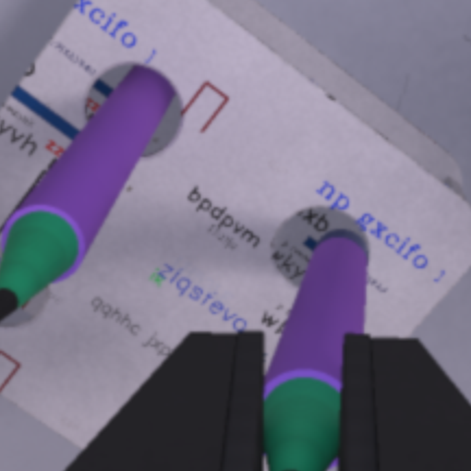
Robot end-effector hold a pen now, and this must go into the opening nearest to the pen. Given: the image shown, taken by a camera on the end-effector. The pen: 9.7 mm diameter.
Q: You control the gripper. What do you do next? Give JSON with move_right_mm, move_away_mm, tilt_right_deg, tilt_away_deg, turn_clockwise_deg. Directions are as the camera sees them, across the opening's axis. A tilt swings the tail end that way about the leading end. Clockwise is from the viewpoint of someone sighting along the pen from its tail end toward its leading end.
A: {"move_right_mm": -3.7, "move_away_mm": -0.2, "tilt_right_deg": 3, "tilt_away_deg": 12, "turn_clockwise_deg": 0}
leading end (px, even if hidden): [341, 255]
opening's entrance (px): [320, 252]
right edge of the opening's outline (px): [366, 251]
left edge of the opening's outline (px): [274, 253]
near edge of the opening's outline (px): [319, 208]
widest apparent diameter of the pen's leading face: 43 px
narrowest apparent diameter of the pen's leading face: 43 px
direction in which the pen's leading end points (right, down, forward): [0.06, -0.12, 0.99]
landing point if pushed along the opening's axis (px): [341, 253]
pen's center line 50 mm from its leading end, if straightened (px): [347, 381]
